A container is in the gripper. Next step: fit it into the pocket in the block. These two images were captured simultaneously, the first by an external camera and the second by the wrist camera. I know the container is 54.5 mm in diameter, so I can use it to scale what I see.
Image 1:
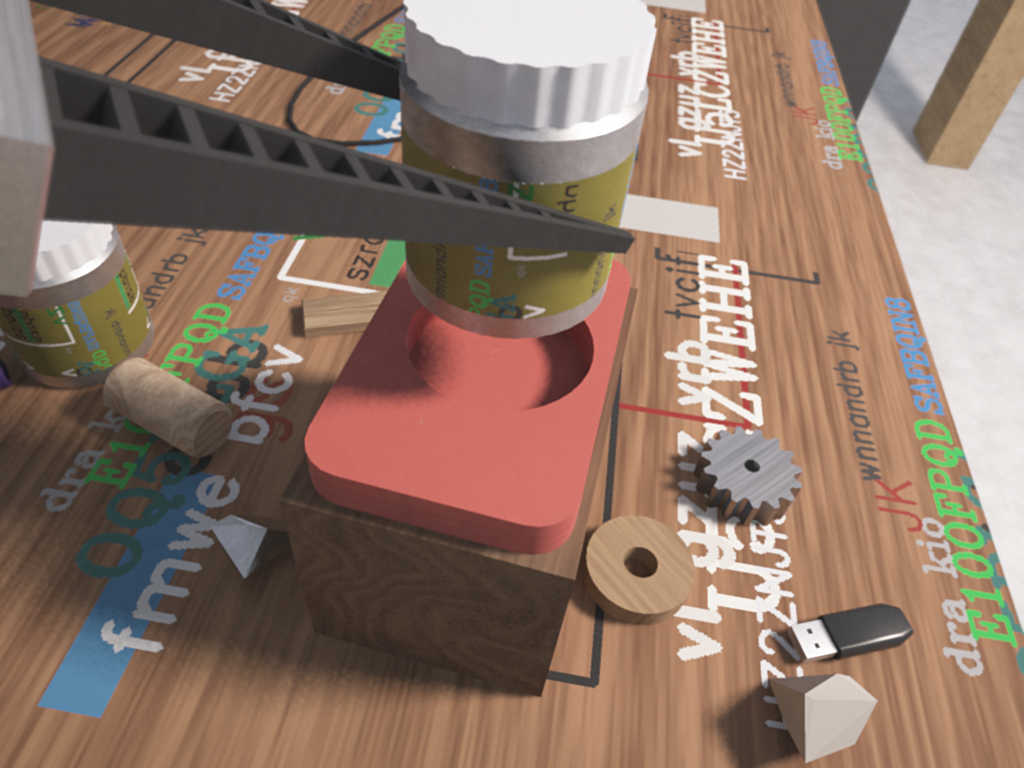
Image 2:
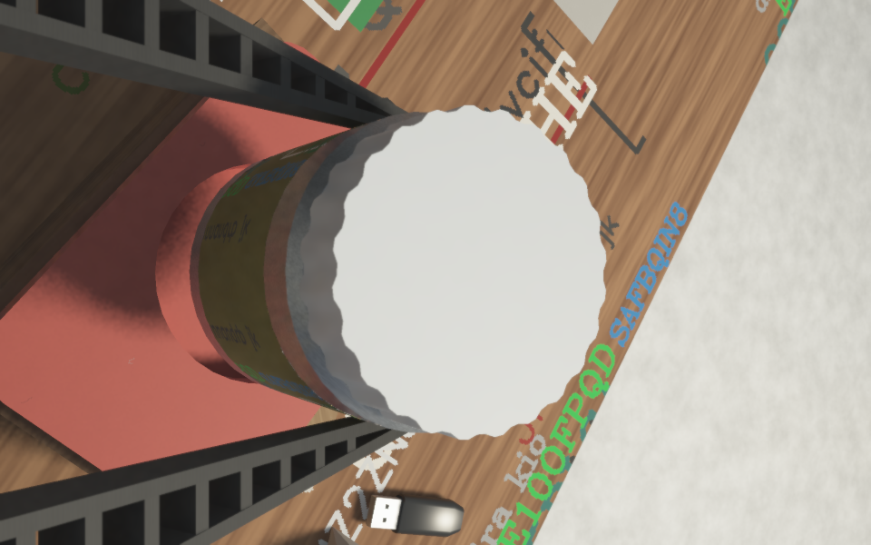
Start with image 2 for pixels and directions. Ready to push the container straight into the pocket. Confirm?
Yes. It's lined up and straight, so push it straight in.
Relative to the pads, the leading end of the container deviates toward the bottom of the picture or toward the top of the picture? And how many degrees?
0.0°
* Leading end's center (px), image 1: [506, 274]
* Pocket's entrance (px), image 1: [501, 339]
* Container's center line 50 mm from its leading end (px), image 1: [522, 100]
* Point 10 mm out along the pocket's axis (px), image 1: [503, 315]
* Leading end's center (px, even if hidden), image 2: [307, 272]
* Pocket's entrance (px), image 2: [268, 273]
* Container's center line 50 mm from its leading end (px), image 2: [419, 272]
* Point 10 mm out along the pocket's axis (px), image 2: [283, 273]
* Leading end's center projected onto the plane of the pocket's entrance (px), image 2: [268, 272]
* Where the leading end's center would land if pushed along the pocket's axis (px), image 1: [500, 339]
